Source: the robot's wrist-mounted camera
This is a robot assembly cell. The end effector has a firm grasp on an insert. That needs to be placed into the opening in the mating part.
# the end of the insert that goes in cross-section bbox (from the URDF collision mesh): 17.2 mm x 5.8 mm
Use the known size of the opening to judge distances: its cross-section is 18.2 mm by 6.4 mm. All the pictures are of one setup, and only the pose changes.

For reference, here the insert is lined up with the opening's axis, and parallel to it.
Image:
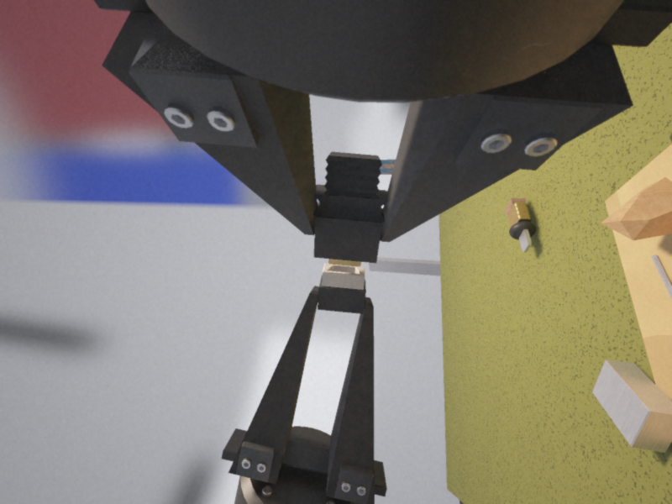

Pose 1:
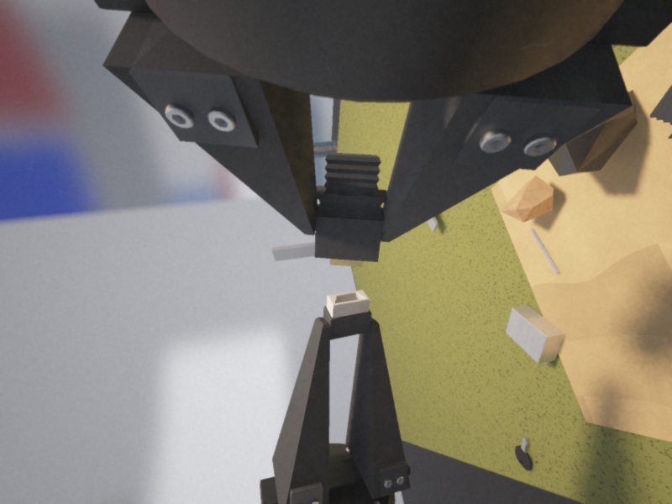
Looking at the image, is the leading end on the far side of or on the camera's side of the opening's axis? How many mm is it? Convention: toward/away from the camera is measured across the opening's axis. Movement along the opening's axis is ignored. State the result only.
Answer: Camera's side, 2.7 mm
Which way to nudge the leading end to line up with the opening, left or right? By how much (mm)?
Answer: Right, 2.9 mm
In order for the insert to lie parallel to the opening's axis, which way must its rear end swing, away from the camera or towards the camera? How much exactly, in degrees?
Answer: Towards, 4 degrees
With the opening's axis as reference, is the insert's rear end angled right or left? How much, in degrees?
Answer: Left, 1 degree
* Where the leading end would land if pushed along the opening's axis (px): [343, 299]
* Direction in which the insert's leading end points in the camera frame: [-0.05, 0.93, 0.37]

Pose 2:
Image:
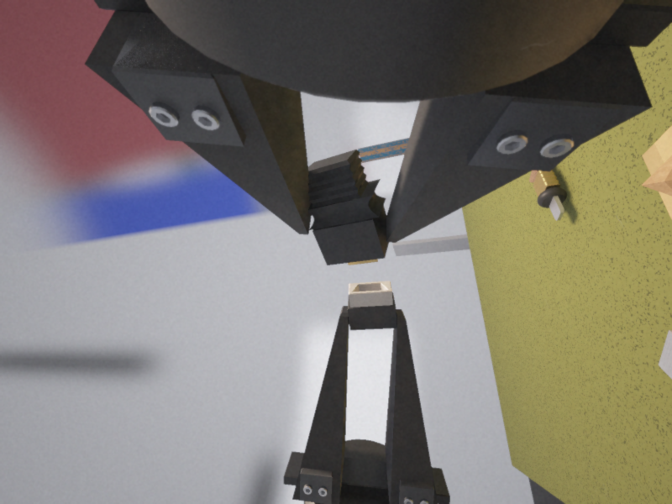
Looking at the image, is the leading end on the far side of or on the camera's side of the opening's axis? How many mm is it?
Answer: Far side, 7.4 mm
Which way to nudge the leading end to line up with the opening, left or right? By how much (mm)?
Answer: Right, 1.7 mm
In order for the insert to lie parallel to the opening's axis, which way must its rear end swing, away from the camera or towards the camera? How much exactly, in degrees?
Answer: Away, 3 degrees
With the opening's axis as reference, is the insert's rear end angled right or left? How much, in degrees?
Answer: Left, 12 degrees
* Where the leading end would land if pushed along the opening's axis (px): [366, 279]
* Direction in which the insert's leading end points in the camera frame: [0.33, 0.83, 0.45]

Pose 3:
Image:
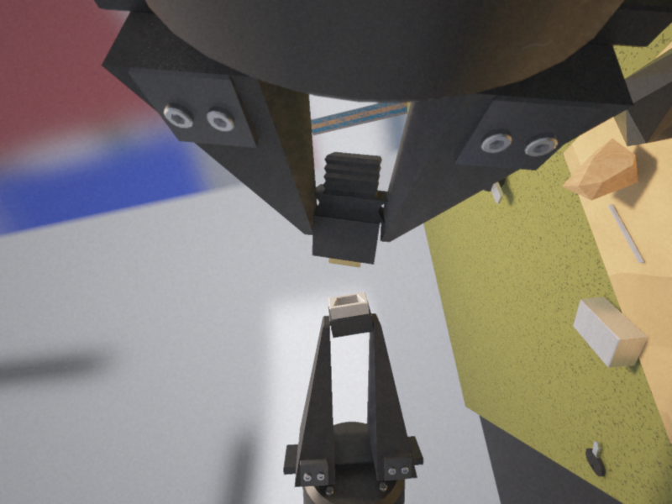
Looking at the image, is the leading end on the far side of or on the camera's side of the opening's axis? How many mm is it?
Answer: Camera's side, 2.0 mm
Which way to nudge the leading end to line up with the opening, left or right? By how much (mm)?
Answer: Left, 1.2 mm
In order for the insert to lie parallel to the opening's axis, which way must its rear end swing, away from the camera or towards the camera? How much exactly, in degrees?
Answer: Towards, 8 degrees
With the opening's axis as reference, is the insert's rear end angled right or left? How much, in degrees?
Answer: Right, 11 degrees
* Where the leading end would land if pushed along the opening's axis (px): [350, 301]
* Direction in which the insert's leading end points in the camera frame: [-0.07, 0.91, 0.41]

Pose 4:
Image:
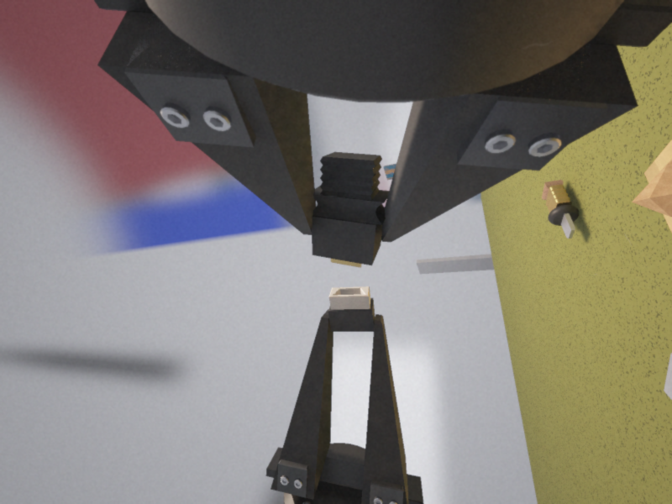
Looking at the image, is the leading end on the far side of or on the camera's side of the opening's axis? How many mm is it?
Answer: Camera's side, 3.6 mm
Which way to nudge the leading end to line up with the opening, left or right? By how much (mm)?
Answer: Left, 0.9 mm
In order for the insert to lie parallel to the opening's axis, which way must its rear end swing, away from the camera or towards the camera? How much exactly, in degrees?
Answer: Away, 4 degrees
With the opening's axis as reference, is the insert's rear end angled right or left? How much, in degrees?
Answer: Right, 9 degrees
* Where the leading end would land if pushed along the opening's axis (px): [351, 294]
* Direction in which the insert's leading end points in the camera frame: [-0.03, 0.90, 0.44]
